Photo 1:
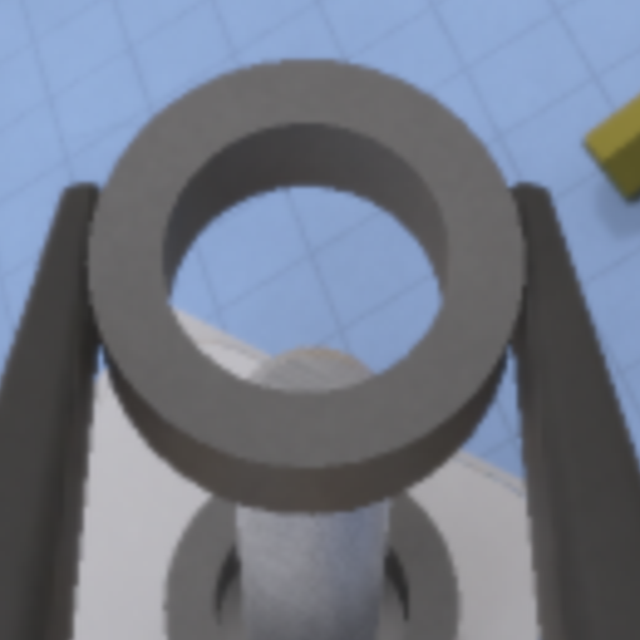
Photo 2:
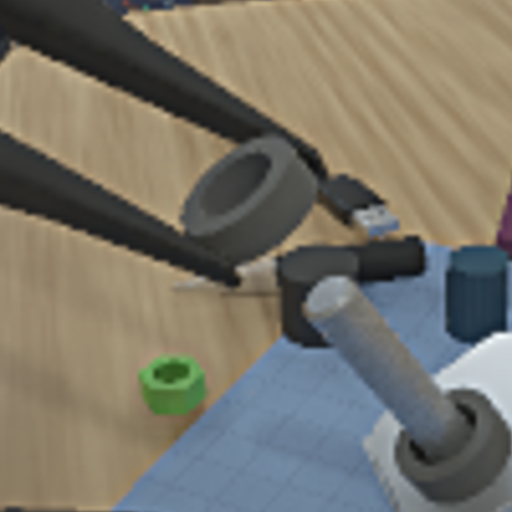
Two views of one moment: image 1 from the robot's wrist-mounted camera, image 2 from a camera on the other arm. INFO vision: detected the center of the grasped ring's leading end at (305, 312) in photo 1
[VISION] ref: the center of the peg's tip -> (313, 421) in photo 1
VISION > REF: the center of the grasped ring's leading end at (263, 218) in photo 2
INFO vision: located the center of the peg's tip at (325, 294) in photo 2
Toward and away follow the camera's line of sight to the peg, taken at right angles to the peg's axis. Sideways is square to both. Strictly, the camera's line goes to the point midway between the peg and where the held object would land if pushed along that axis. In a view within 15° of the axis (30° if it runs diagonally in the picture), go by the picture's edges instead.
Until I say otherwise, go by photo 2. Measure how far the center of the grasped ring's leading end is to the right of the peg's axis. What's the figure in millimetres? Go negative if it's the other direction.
0
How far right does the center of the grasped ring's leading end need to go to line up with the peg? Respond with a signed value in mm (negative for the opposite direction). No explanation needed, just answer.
0
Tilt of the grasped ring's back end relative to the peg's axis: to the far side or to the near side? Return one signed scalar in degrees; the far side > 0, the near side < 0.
0
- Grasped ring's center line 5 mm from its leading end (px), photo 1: (305, 283)
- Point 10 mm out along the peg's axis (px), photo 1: (314, 374)
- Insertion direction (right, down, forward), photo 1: [0.00, 0.51, 0.86]
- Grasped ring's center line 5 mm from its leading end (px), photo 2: (248, 201)
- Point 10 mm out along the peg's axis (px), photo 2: (299, 263)
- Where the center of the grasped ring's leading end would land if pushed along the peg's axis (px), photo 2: (326, 292)
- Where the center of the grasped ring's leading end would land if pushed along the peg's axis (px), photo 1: (305, 428)
